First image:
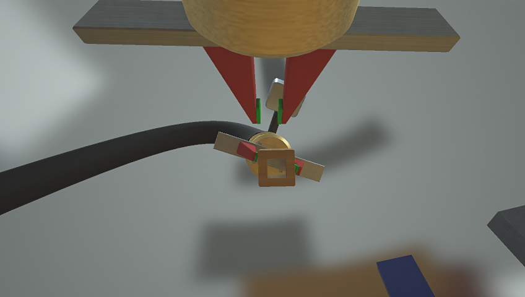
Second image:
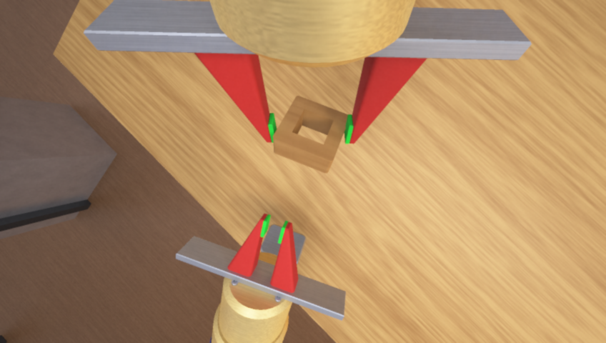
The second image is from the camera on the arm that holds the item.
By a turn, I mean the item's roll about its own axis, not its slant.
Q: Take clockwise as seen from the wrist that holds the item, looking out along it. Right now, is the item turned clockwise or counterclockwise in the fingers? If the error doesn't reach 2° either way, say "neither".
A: Clockwise

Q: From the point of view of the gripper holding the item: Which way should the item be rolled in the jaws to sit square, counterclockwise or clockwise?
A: Counterclockwise

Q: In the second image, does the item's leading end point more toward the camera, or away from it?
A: Away
